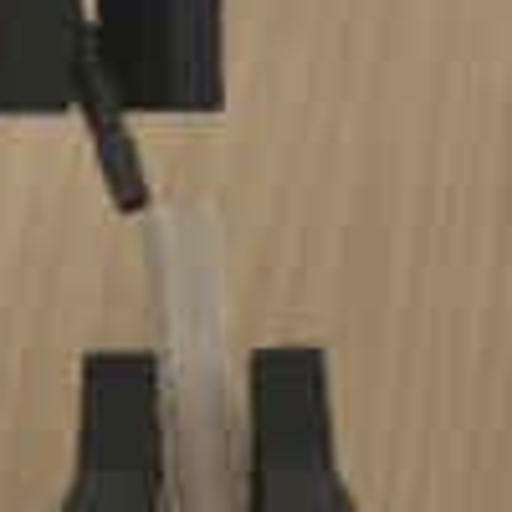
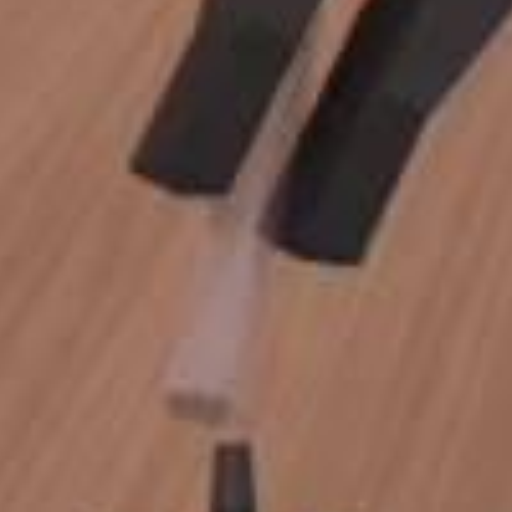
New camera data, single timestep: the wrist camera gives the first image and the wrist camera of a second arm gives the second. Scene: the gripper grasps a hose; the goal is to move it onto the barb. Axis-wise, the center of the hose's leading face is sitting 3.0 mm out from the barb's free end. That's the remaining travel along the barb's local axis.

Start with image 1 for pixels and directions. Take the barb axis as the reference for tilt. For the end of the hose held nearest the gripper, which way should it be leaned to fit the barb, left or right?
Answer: right
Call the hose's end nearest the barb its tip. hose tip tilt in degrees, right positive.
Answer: 13
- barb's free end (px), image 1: x=134, y=205
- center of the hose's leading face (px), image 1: x=179, y=218
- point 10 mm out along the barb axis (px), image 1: x=165, y=290
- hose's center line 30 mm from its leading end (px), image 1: x=207, y=505
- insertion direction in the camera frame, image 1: [-0.29, -0.73, 0.62]
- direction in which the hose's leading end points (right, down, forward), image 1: [-0.06, -0.77, 0.64]
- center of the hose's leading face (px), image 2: x=199, y=410
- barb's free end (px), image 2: x=232, y=447
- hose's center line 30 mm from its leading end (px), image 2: x=258, y=148
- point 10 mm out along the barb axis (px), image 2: x=232, y=348
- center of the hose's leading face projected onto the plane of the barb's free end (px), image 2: x=199, y=440
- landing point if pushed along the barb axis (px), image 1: x=169, y=192
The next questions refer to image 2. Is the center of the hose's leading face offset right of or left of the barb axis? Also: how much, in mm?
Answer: left, 3 mm
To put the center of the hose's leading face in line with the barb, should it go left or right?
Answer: right
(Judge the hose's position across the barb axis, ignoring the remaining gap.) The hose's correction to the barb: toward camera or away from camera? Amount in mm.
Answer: Away from camera, 2 mm.
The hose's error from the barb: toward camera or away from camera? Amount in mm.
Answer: Toward camera, 2 mm.
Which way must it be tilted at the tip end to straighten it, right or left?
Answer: right
